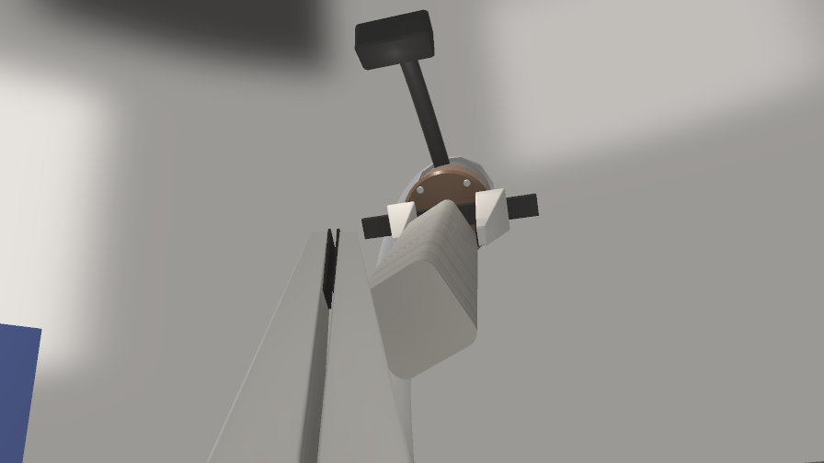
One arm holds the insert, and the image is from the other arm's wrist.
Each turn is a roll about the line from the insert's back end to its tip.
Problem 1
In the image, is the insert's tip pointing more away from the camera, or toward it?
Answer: Toward
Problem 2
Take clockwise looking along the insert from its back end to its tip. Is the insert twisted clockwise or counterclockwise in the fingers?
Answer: Clockwise
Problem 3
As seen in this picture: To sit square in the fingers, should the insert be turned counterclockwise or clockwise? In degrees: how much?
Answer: 25° clockwise
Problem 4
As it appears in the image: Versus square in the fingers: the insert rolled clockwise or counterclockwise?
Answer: Counterclockwise
